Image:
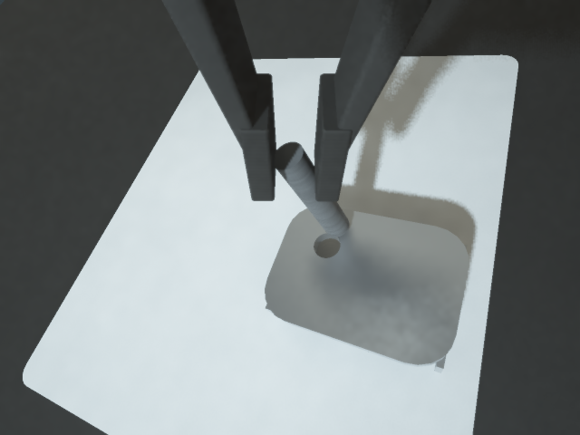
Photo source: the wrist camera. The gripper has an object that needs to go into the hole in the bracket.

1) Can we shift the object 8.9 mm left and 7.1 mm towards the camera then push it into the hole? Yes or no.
No. Swing the object's top 7 degrees right and 3 degrees towards the camera, pivoting on its lower end. Then make that move, and slide it straight in.
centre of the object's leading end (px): (337, 225)
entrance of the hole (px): (326, 245)
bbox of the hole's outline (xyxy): [313, 233, 340, 258]
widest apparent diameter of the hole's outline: 27 px
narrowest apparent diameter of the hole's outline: 24 px
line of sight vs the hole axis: 27 degrees
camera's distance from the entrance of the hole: 18.5 cm
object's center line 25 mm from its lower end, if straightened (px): (327, 201)
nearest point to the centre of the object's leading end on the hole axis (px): (326, 243)
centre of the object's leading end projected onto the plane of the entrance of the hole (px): (337, 227)
